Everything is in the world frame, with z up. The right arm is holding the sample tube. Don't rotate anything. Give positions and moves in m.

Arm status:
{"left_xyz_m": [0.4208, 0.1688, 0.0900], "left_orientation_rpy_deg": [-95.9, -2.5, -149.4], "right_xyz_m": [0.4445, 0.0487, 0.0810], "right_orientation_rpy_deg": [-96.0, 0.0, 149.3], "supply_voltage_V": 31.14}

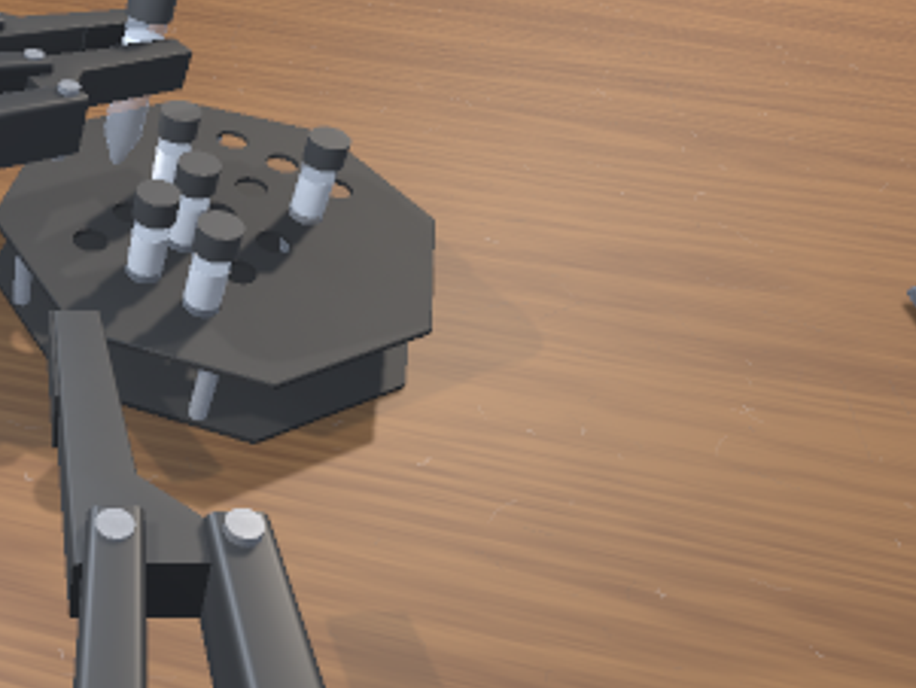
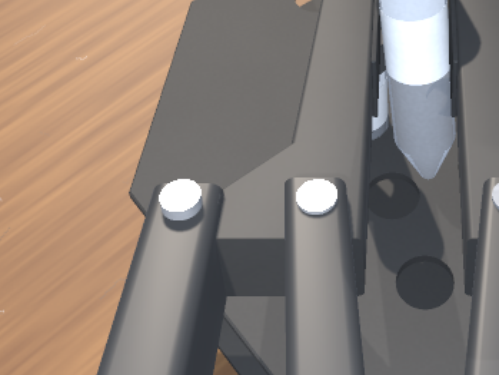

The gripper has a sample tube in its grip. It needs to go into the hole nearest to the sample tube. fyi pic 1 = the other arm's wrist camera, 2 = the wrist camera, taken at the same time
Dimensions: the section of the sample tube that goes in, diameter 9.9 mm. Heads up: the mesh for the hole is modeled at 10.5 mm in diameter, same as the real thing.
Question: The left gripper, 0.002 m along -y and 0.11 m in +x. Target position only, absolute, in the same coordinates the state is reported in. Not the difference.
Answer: [0.5308, 0.1668, 0.0900]

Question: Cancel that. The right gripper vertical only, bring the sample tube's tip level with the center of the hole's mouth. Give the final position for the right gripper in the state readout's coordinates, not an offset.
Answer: [0.4445, 0.0487, 0.0548]

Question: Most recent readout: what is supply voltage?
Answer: 31.14 V
